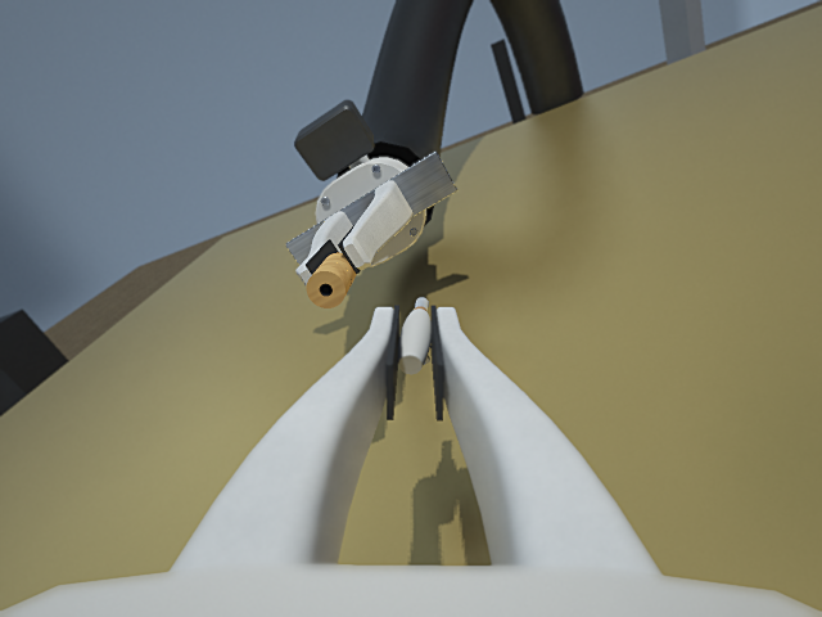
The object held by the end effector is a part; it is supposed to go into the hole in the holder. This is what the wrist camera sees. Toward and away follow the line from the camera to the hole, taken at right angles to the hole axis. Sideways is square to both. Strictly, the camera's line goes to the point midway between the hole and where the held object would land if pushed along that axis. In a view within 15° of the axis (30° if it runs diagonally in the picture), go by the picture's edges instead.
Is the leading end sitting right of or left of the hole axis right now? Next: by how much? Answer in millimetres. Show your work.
Leading end at (422, 302), hole at (325, 290)
Gap along the axis ≈ 9.4 mm
Pushed straight in, it lands at (423, 292)
Its miss has a component of 92.0 px right
Scale that way ≈ 3.09 px/mm
Offset = 92.0 / 3.09 = 29.8 mm
Answer: 29.8 mm right

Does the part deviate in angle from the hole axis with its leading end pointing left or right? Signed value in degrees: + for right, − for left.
1

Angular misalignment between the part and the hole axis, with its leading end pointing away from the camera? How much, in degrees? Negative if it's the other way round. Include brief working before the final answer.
Leading end at (422, 302)
30 mm back along its center line: (412, 356)
If it were straight, that would be at (419, 345)
The difference has a component of 13.4 px farther from the camera
At about 3.68 px/mm, that's 13.4 / 3.68 = 3.6 mm
Its back end leans asin(3.6 / 30) = 7° that way, so its leading end points closer to the camera
Answer: -7
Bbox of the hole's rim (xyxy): [319, 283, 332, 296]
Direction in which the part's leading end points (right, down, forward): [0.11, -0.45, 0.88]
